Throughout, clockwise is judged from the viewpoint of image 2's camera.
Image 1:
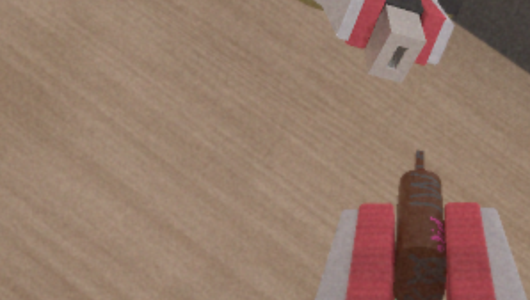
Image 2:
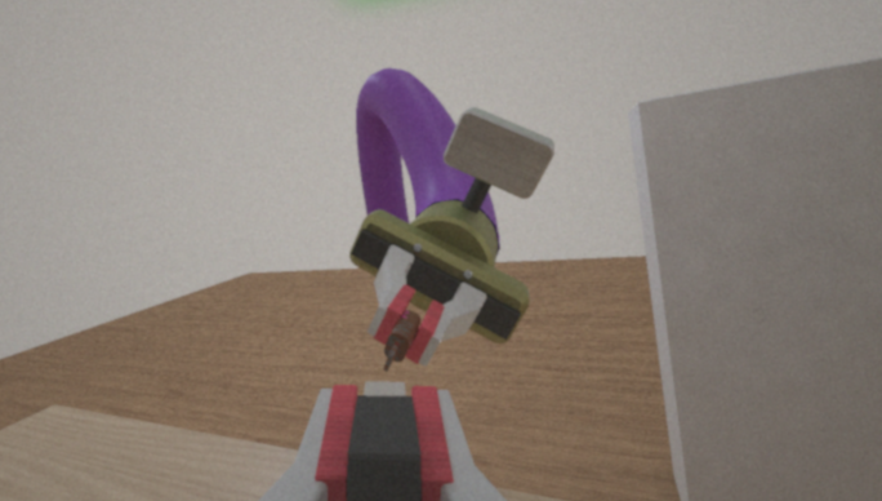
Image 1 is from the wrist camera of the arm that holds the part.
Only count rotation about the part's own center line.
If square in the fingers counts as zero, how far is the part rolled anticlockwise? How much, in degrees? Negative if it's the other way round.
6
